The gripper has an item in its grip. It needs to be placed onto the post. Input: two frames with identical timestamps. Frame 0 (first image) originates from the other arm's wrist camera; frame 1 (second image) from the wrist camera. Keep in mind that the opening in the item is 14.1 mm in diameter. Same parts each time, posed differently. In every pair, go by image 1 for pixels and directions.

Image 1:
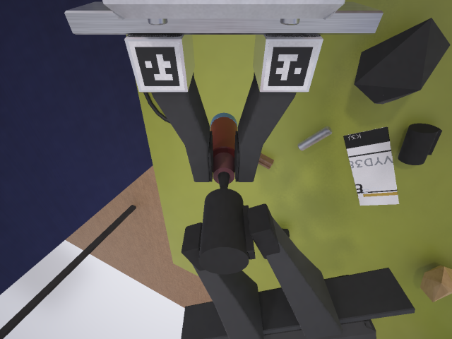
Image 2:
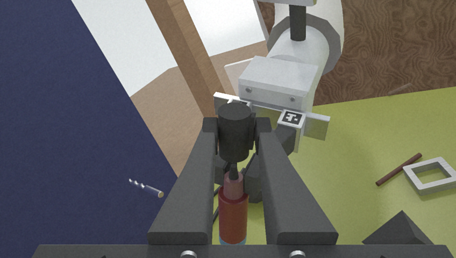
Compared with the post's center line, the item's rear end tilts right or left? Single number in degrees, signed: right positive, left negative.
0

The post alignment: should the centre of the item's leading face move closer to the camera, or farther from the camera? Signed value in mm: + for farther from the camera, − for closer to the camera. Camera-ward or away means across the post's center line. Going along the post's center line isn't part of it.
0.0

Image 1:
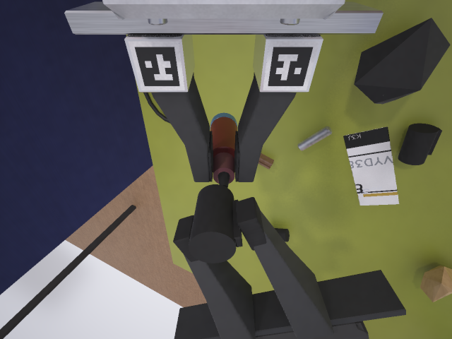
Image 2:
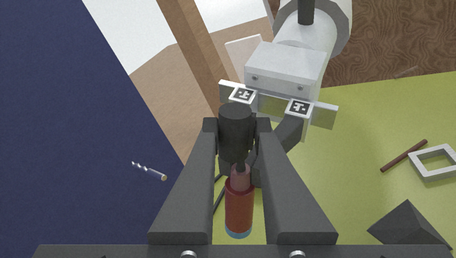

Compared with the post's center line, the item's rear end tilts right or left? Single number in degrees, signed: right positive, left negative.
-1

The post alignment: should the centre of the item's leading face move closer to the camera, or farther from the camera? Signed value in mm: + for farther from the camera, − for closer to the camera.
-2.9

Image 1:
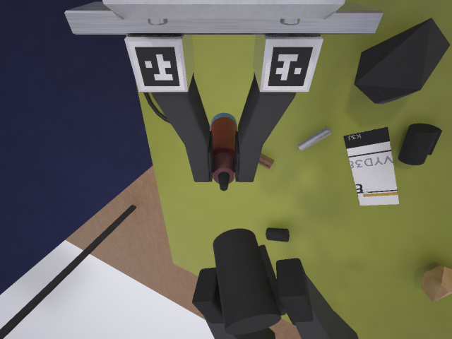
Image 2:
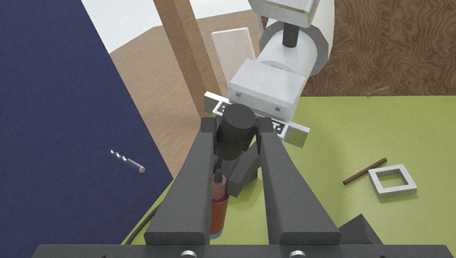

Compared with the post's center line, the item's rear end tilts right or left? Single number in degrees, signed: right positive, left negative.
10

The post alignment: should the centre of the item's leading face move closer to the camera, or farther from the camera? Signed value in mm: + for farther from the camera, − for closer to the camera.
-4.7

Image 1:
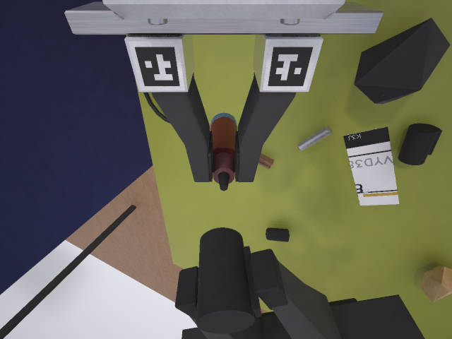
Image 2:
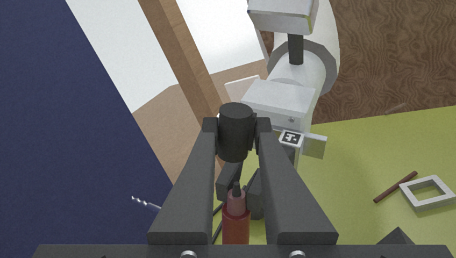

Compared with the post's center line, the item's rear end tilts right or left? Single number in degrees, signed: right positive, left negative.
3

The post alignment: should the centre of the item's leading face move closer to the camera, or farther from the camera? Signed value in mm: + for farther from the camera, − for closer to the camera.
-5.3
